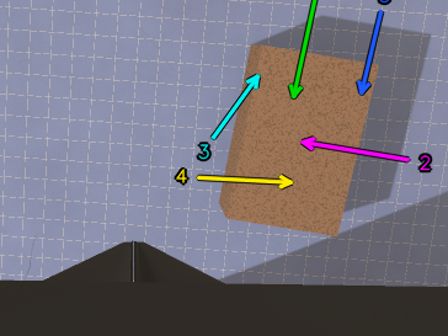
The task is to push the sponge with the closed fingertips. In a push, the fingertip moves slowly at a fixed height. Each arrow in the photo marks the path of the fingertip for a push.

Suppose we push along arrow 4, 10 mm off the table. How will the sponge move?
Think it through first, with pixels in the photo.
The push goes from (198, 177) to (290, 182).
In the photo, it goes mostly right.
The center of mass is at (293, 138).
The push's line passes below the center of mass.
Pushing right, below the center of mass, turns it counterclockwise.
Answer: It slides, and turns counterclockwise by about 35° (seen from above).
